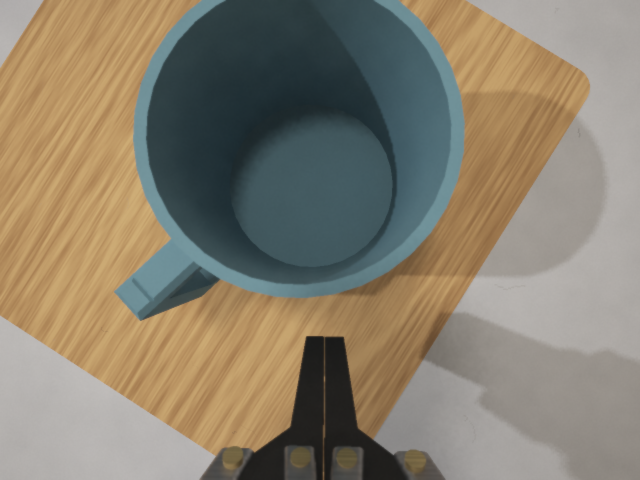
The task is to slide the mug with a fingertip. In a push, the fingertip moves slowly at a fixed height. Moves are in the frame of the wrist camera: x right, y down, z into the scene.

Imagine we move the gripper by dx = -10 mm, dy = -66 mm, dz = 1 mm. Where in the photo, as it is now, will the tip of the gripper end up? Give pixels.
(297, 180)

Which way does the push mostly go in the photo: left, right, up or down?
up

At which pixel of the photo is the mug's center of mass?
(296, 181)

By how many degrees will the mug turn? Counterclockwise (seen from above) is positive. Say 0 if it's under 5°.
0

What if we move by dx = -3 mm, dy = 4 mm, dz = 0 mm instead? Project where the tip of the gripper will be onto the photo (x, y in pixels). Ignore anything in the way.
(314, 374)
